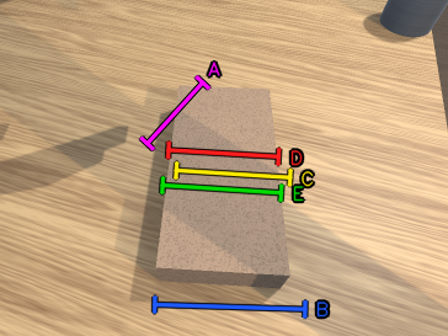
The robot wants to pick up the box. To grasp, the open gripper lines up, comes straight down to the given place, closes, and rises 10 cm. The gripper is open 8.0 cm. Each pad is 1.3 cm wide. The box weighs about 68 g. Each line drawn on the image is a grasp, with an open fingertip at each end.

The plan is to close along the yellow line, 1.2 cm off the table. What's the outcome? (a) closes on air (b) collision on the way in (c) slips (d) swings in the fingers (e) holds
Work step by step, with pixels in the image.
Open fingertips: (176, 170) and (290, 177)
Way in: a finger hits the box at (173, 169).
Answer: b
